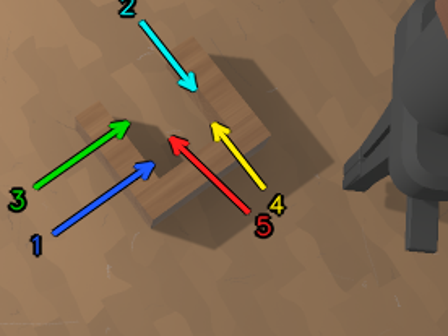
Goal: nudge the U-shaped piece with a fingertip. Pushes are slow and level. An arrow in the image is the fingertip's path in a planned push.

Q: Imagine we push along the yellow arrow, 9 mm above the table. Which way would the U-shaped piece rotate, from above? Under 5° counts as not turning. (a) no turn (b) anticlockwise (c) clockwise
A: b

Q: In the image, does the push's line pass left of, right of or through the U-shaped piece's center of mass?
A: Right of it

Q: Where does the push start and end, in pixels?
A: From [263, 187] to [214, 125]
